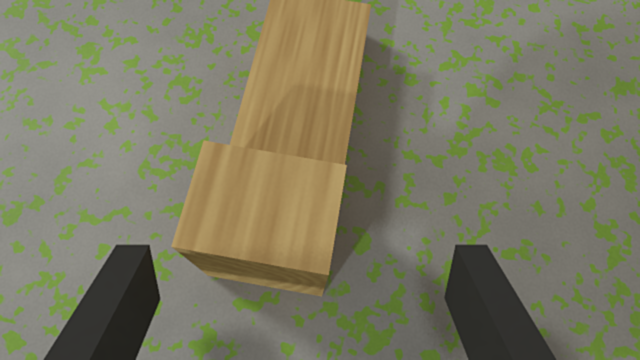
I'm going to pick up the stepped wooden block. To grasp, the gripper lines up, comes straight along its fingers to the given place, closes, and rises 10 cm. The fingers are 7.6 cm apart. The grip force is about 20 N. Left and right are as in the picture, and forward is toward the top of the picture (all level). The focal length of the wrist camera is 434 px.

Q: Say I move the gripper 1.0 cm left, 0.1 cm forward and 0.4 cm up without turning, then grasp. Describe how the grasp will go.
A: It's held firmly, and lifts cleanly.

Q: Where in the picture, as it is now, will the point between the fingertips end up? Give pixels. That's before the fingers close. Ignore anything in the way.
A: (263, 262)

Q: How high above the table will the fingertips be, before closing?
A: 2.6 cm

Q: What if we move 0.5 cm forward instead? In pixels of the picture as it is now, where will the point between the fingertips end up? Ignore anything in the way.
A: (304, 250)

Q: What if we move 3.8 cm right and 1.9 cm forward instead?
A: (441, 202)
